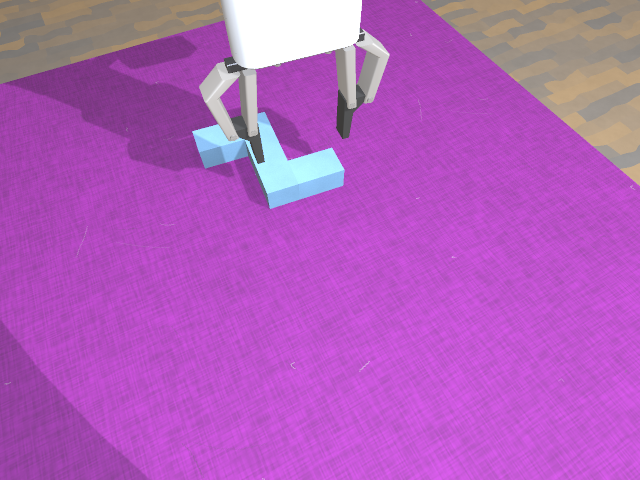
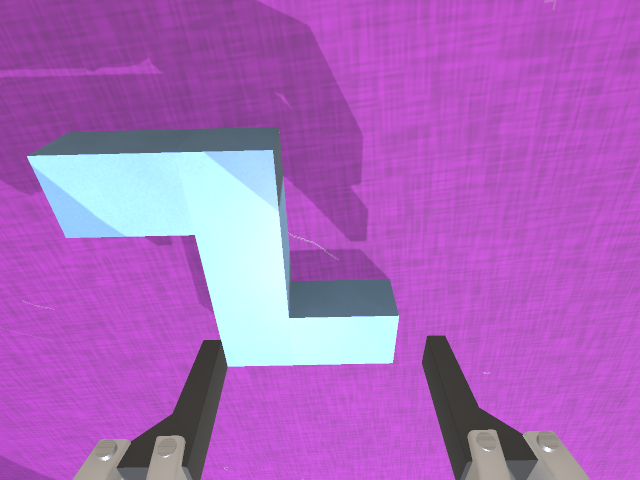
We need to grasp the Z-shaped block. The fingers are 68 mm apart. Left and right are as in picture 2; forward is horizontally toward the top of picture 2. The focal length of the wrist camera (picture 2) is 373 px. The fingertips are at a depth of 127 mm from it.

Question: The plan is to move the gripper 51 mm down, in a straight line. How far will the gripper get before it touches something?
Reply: About 16 mm

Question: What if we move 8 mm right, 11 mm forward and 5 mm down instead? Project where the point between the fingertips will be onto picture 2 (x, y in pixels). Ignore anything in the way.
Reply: (348, 317)

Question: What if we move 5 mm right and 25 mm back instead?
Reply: (336, 396)
